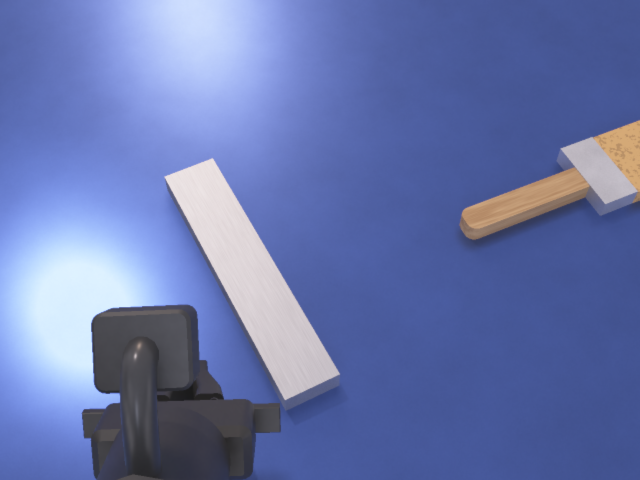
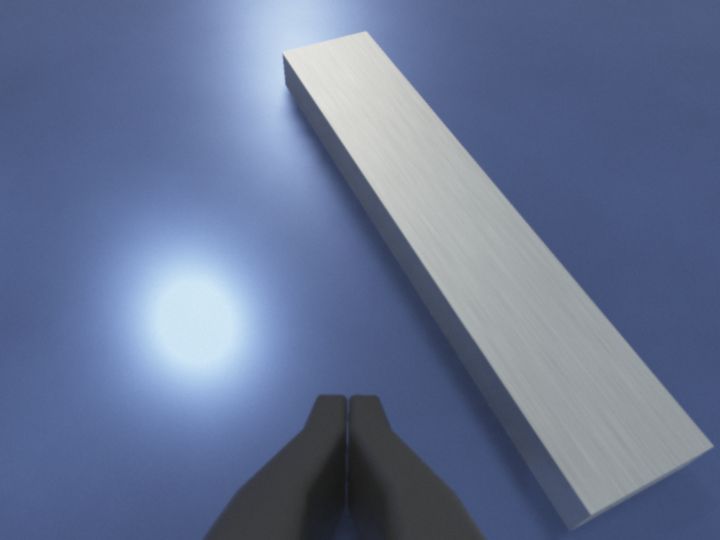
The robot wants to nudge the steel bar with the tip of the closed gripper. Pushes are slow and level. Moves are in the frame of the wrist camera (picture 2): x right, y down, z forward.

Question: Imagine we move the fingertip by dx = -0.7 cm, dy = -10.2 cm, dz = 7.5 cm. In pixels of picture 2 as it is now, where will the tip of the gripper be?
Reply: (333, 95)

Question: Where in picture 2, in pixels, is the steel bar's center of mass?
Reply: (441, 216)

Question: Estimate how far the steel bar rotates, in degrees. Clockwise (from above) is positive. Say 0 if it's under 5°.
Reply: 8
